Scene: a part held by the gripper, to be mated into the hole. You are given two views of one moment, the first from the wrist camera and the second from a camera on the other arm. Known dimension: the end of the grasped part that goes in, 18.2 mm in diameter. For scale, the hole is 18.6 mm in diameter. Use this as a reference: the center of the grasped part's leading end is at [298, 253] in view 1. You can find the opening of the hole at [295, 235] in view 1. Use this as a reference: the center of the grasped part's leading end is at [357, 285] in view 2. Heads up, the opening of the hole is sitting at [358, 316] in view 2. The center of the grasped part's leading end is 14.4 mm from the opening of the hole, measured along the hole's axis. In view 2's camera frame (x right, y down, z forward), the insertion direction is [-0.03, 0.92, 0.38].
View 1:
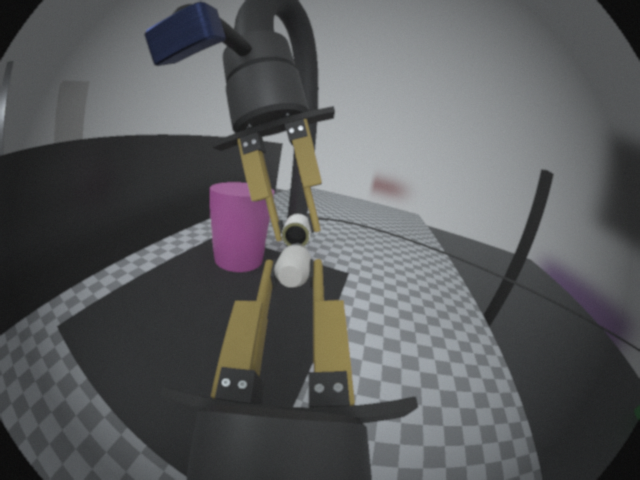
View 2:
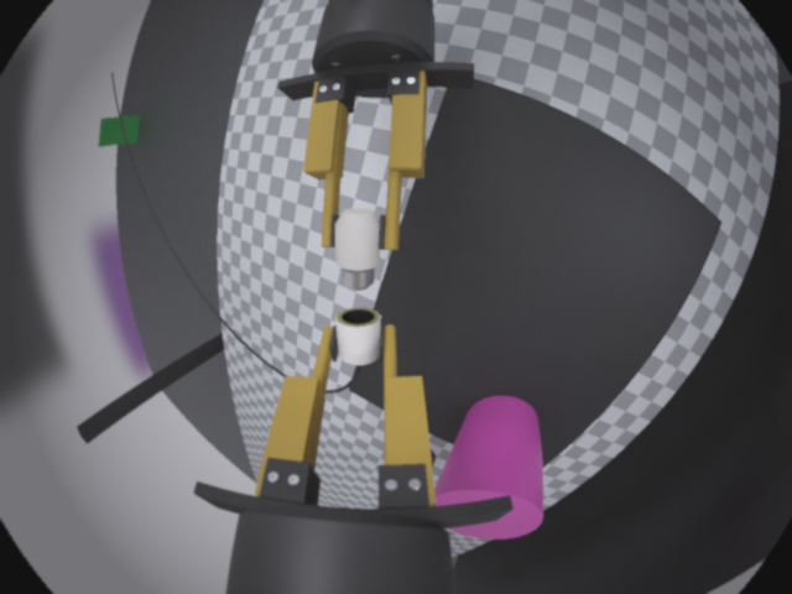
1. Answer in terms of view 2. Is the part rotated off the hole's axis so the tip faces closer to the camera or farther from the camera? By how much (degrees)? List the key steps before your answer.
If it were straight, the part would be seen about 70° from end-on
It's seen about 64° from end-on
Its tail end leans 70 - 64 = 6° closer to the camera, so its tip points farther from the camera
Answer: 6° farther
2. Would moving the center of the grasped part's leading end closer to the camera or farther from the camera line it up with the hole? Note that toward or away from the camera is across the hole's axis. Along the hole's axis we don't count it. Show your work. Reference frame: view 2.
View 2: tip at [357, 285], hole at [358, 316]
View 1: tip at [298, 253], hole at [295, 235]
Let g be the gap along the axis, d the offset away from view 2's camera, and s the offset to the right in view 2
s ≈ 0.2 mm
In view 2 it looks 17.3 mm out along the axis: 0.89 g + 0.45 d = 17.3
In view 1 it looks 5.6 mm across the axis (right is positive): 0.59 d - 0.81 s = 5.6
Solving: g = 14.5 mm, d = 9.8 mm
Answer: closer
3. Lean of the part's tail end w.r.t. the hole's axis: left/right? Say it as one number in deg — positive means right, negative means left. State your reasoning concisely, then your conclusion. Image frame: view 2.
Tip at [357, 285]
30 mm back along its center line: [357, 233]
If it were straight, that would be at [357, 231]
The difference has a component of 0.5 px right
At about 1.92 px/mm, that's 0.5 / 1.92 = 0.3 mm
Its tail end leans asin(0.3 / 30) = 1° that way, so its tip points left
Answer: 1
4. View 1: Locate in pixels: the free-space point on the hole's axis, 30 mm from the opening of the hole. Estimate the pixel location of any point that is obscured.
[291, 251]
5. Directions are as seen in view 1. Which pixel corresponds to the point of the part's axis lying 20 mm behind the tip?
[294, 263]
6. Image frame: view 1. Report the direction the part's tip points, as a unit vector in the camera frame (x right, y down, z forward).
[0.04, -0.31, 0.95]
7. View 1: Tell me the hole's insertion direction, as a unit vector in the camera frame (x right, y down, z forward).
[0.00, -0.39, 0.92]
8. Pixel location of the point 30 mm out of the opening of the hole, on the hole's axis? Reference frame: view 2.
[357, 263]
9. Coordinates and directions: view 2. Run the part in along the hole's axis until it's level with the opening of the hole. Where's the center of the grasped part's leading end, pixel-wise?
[358, 308]
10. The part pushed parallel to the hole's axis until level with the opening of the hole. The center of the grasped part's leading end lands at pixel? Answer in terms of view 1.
[299, 245]
